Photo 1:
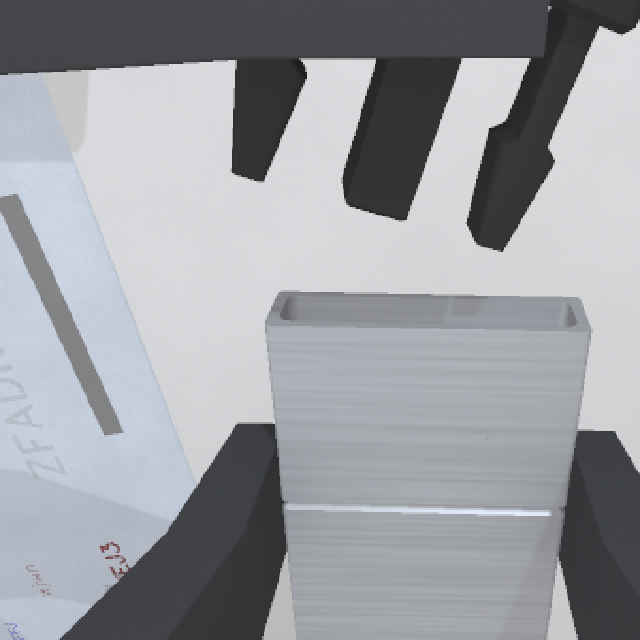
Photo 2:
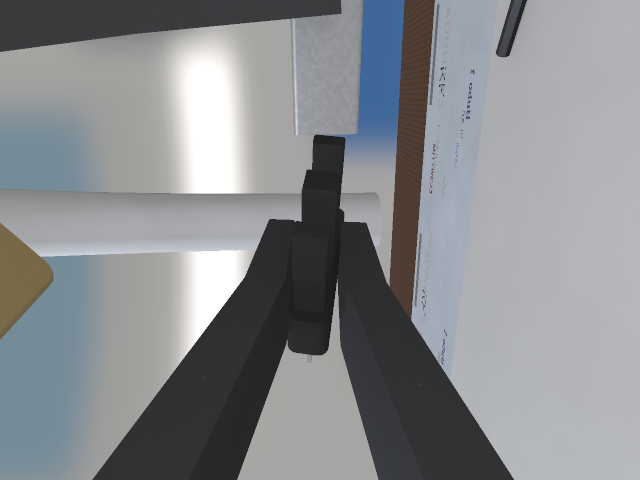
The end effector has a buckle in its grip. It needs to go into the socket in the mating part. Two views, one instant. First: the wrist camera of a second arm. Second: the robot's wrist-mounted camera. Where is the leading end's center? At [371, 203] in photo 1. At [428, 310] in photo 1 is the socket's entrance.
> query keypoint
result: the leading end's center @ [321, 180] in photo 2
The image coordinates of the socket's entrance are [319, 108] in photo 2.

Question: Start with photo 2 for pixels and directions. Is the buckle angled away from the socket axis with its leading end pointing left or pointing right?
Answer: right
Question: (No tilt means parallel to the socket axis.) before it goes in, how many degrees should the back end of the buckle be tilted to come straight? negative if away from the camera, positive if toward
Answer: +18°
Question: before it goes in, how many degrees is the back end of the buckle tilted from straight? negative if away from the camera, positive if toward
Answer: -18°
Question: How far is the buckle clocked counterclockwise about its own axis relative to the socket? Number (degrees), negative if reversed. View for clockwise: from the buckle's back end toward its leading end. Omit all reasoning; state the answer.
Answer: 10
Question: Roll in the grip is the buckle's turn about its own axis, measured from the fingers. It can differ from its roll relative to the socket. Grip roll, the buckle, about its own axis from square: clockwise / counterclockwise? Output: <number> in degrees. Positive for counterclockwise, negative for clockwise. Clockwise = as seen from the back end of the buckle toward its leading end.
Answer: 6
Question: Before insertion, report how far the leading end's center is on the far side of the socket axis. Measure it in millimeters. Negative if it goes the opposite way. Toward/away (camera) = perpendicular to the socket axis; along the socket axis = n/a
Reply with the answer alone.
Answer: -6.9
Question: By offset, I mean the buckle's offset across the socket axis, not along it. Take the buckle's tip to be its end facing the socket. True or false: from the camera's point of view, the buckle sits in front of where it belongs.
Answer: True
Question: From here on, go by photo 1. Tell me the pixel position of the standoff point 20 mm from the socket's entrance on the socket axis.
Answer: [432, 143]
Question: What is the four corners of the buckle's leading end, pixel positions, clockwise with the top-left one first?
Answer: [233, 152], [491, 229], [504, 253], [230, 173]
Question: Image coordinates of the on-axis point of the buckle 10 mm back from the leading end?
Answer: [399, 117]
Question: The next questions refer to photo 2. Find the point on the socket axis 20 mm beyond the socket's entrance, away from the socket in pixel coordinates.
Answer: [320, 196]
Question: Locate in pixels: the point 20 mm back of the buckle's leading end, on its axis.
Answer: [319, 243]
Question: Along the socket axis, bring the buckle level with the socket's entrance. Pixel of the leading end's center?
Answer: [321, 116]
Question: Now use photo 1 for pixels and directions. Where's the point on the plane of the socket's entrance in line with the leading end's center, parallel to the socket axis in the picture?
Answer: [373, 309]
